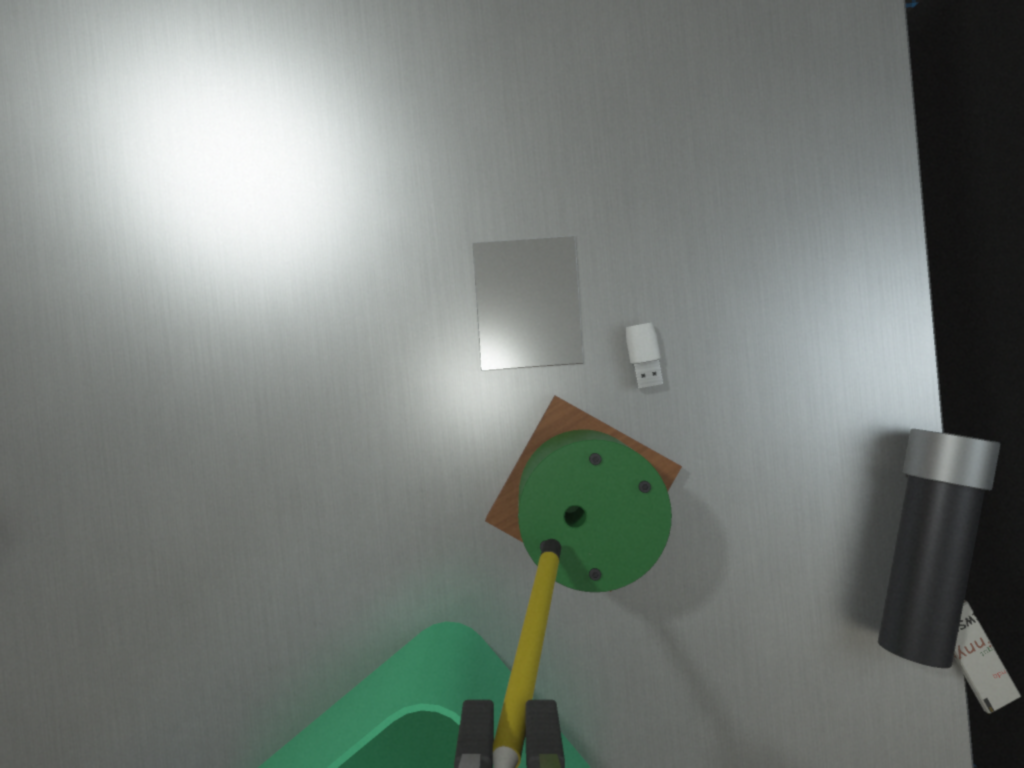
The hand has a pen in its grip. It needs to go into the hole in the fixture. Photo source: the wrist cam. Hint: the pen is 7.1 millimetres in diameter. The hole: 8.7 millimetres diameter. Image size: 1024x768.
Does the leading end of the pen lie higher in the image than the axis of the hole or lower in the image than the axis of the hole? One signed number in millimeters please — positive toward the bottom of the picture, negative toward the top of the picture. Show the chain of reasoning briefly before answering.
Leading end at (552, 545), hole at (575, 517)
Gap along the axis ≈ 7.3 mm
Pushed straight in, it lands at (551, 541)
Its miss has a component of 24.1 px toward the bottom of the picture
Scale that way ≈ 2.53 px/mm
Offset = 24.1 / 2.53 = 9.5 mm
Answer: 9.5

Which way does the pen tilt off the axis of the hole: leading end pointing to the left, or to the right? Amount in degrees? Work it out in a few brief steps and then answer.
Leading end at (552, 545)
50 mm back along its center line: (535, 622)
If it were straight, that would be at (560, 588)
The difference has a component of 24.4 px to the left
At about 3.24 px/mm, that's 24.4 / 3.24 = 7.5 mm
Its back end leans asin(7.5 / 50) = 9° that way, so its leading end points to the right
Answer: 9 degrees right

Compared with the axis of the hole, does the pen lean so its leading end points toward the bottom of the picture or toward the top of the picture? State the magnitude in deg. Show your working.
Leading end at (552, 545)
50 mm back along its center line: (535, 622)
If it were straight, that would be at (560, 588)
The difference has a component of 36.5 px toward the bottom of the picture
At about 3.22 px/mm, that's 36.5 / 3.22 = 11.3 mm
Its back end leans asin(11.3 / 50) = 13° that way, so its leading end points toward the top of the picture
Answer: 13 degrees up

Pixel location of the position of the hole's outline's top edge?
(575, 506)

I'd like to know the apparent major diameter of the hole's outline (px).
22

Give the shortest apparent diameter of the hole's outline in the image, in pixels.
22

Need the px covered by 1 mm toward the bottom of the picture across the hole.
2.5

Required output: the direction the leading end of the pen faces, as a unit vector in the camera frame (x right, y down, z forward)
[0.16, -0.24, 0.96]
